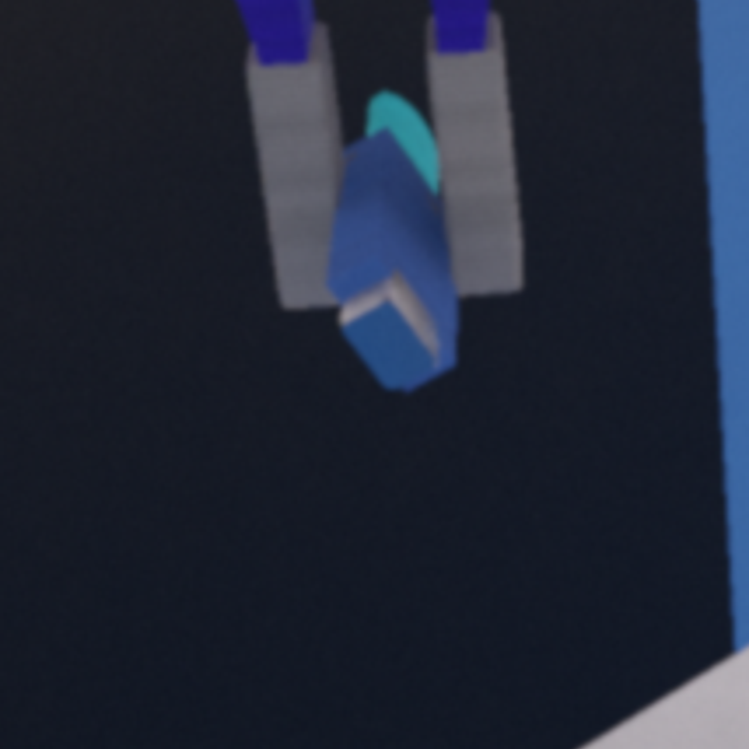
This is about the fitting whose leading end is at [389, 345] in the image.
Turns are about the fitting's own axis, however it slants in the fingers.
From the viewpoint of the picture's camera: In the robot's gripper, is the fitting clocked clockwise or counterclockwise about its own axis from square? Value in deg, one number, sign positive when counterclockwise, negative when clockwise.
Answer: +27
